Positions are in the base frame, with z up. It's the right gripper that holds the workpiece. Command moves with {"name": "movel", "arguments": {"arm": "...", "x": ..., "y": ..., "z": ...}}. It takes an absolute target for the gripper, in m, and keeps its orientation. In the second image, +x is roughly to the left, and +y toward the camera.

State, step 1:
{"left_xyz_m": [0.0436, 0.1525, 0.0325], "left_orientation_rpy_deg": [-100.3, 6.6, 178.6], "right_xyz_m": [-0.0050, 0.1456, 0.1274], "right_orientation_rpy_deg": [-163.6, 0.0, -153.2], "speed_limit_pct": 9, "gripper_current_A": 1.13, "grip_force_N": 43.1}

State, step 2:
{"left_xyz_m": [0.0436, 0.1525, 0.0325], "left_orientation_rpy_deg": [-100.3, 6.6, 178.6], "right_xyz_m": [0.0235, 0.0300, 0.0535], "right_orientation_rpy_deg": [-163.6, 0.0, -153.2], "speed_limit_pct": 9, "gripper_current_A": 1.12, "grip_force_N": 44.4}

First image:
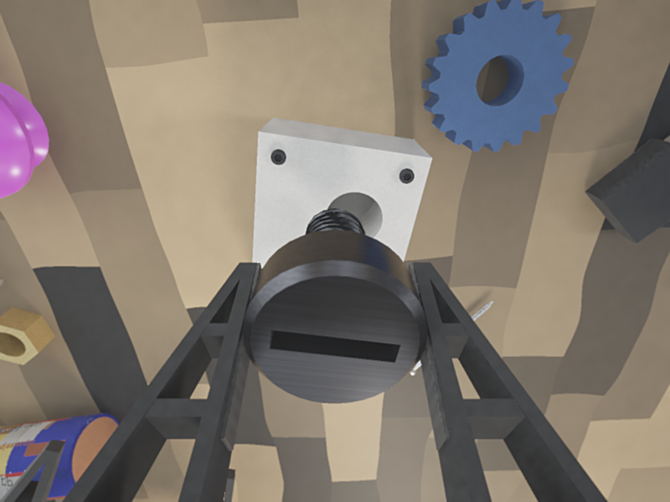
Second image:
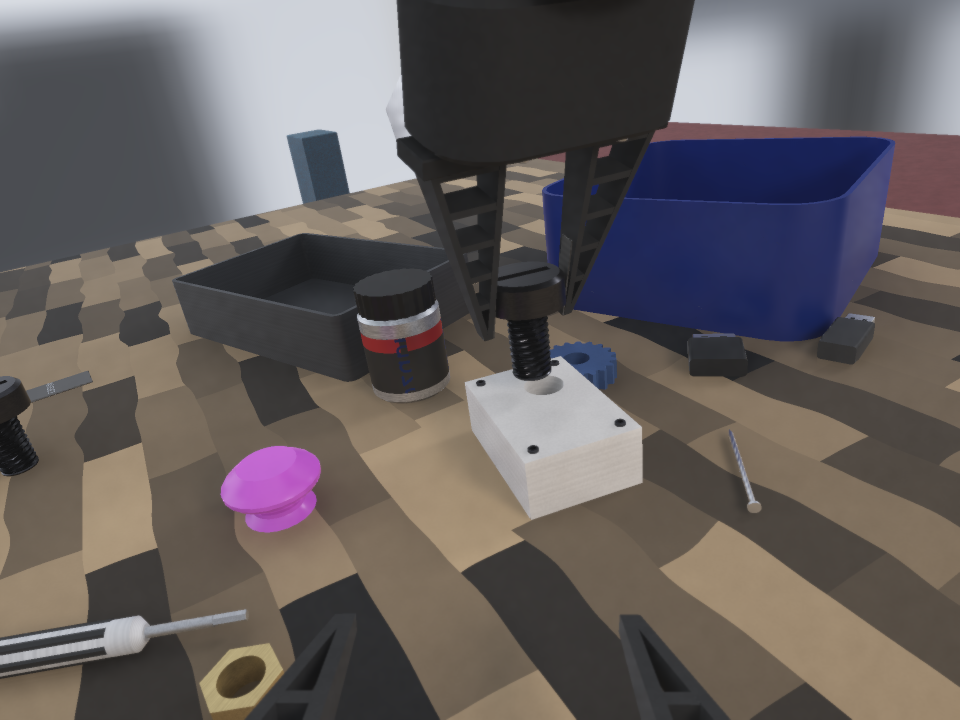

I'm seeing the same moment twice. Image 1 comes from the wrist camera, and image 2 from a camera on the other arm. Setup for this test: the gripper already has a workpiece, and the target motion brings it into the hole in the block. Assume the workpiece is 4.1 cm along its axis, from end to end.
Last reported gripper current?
1.12 A
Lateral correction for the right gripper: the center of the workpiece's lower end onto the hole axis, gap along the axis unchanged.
{"name": "movel", "arguments": {"arm": "right", "x": 0.0192, "y": 0.0267, "z": 0.0535}}
